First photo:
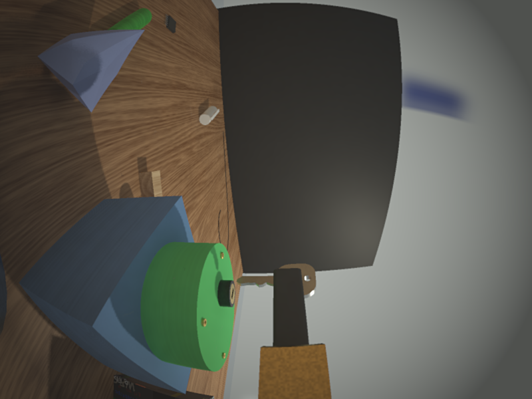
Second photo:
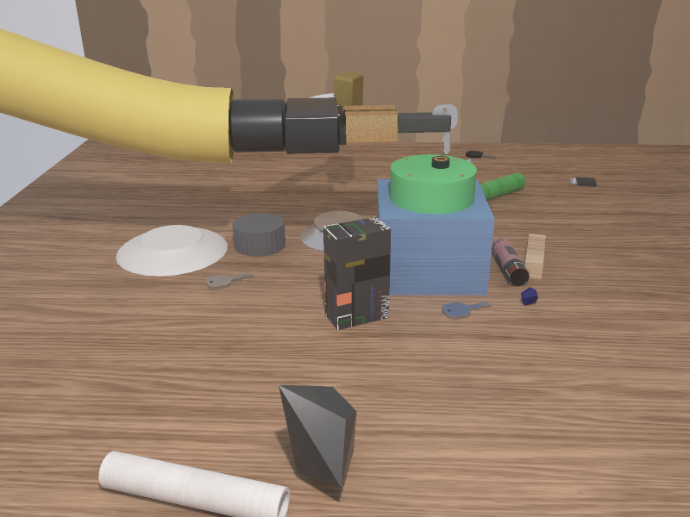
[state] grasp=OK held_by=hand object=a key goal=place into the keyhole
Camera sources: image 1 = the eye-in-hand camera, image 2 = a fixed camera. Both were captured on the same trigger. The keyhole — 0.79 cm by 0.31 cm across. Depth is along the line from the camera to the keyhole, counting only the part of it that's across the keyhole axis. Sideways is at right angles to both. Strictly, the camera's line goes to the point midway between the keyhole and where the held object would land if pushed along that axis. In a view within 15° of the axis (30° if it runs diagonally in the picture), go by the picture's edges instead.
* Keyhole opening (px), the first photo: (232, 293)
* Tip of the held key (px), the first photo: (237, 281)
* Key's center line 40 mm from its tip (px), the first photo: (301, 280)
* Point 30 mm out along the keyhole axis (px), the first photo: (280, 294)
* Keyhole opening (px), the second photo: (440, 158)
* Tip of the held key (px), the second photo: (446, 153)
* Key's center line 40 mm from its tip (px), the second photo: (444, 113)
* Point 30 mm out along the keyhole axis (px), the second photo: (442, 128)
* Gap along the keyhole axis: 3 mm
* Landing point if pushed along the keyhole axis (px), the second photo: (445, 156)
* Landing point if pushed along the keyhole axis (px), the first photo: (232, 281)

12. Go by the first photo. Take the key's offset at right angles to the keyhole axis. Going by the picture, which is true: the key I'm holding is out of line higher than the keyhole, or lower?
higher

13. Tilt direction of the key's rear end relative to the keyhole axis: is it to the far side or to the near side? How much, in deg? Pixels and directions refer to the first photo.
Near side, 7.8°

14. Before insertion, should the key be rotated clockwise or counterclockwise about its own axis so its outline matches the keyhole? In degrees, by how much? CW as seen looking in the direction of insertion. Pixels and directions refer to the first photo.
Hard to tell from this view: somewhere between 11.0° clockwise and 31.0° counterclockwise. I'd look again from closer, or from another side.

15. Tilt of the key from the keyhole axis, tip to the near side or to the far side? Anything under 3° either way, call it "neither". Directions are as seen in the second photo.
Near side

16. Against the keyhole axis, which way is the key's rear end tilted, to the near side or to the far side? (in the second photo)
Far side

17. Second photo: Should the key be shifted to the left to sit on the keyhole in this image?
Yes
